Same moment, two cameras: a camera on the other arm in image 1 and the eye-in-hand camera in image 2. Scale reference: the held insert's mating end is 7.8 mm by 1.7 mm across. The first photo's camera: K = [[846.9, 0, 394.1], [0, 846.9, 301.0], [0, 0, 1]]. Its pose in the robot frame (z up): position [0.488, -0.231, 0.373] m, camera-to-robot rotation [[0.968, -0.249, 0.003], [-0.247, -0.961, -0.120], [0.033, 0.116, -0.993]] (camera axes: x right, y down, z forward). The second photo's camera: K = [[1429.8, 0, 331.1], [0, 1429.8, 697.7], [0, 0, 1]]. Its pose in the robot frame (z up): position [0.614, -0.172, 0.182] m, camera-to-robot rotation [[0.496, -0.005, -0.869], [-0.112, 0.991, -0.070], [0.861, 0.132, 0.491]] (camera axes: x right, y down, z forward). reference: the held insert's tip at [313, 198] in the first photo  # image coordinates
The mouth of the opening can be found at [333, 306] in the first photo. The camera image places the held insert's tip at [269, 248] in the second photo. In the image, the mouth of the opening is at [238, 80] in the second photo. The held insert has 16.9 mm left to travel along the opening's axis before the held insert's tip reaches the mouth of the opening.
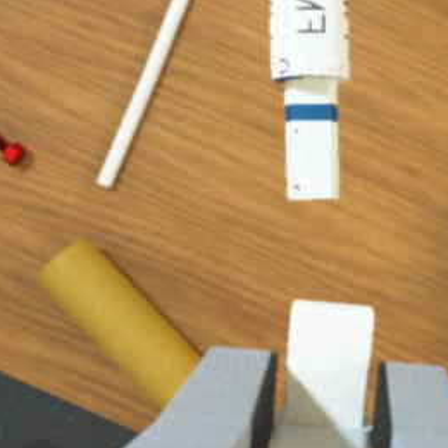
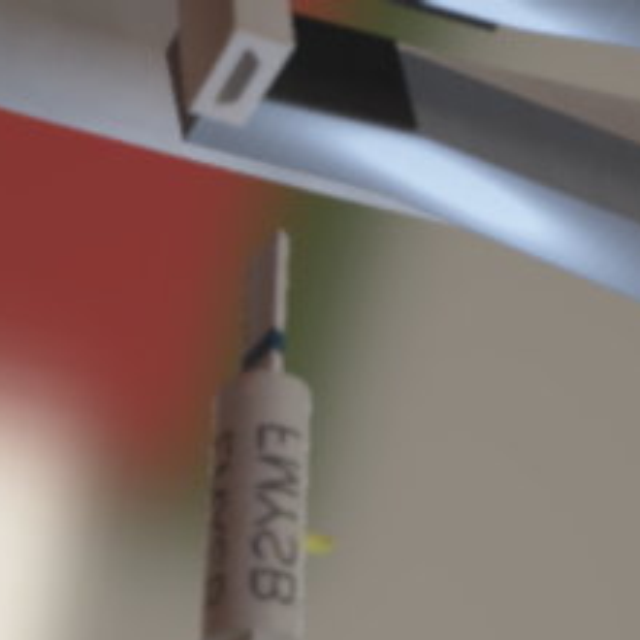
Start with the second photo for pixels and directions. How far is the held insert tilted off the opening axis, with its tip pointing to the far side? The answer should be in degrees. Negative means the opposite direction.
-3.0

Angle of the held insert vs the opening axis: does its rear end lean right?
No

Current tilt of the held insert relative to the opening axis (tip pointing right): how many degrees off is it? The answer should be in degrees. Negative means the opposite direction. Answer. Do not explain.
7.9

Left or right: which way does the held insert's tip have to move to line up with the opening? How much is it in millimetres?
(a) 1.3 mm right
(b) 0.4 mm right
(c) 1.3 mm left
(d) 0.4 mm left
c

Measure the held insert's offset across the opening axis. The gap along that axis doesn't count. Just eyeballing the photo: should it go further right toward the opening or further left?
It should go further left.

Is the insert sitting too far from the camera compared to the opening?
Yes

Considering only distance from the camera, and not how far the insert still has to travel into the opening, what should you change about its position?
Move it closer to the camera

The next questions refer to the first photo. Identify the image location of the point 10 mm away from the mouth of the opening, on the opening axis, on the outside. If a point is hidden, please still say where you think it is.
[339, 244]

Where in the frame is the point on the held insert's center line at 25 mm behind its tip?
[309, 30]

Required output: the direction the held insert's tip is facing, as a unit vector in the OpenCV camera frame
[0.02, 1.00, 0.07]

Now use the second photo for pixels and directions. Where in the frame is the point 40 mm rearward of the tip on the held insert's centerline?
[251, 604]

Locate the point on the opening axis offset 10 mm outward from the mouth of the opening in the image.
[246, 156]

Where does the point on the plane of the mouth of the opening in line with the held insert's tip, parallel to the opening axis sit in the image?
[255, 120]

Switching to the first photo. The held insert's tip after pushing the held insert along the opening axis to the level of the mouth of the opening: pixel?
[303, 308]

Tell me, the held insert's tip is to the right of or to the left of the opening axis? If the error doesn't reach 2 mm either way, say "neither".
Left

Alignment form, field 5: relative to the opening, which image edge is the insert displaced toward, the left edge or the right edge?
Left edge
